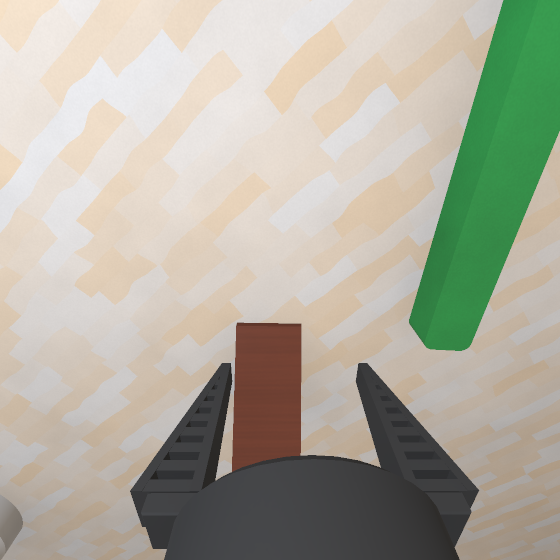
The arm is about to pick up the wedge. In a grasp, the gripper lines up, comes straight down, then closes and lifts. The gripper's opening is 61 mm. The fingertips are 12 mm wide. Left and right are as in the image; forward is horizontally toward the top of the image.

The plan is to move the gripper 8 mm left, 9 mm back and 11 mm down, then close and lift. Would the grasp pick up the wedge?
Yes

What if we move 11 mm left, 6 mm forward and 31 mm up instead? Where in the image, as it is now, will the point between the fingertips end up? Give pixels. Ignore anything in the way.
(271, 417)

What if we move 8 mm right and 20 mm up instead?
(315, 404)

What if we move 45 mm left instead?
(202, 372)

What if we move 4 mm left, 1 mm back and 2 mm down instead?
(285, 371)
